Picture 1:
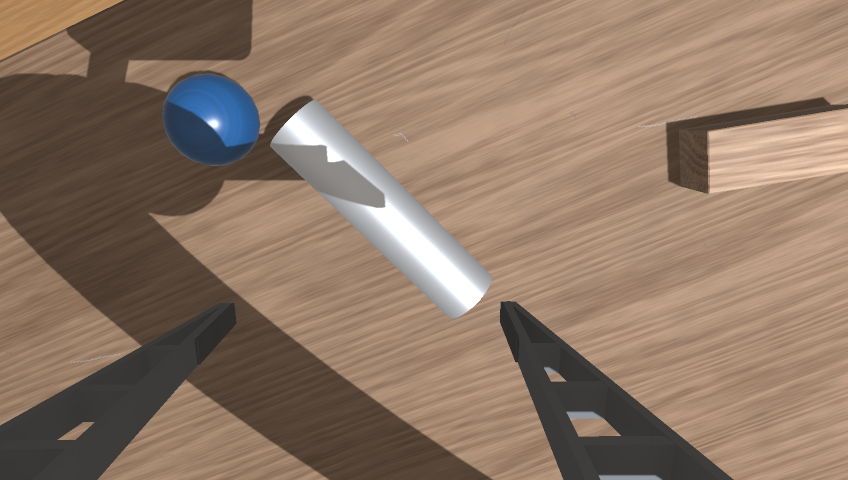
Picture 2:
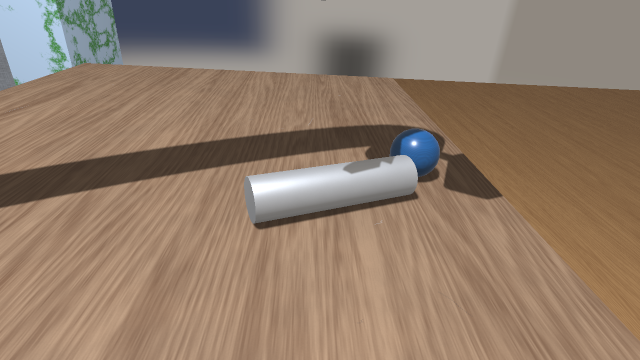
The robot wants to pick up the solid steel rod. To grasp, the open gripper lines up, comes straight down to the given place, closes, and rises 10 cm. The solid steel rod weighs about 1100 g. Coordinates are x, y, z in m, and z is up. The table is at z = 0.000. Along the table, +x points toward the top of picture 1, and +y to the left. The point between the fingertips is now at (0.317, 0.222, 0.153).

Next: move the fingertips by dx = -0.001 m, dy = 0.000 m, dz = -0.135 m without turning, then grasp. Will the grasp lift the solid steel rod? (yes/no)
no
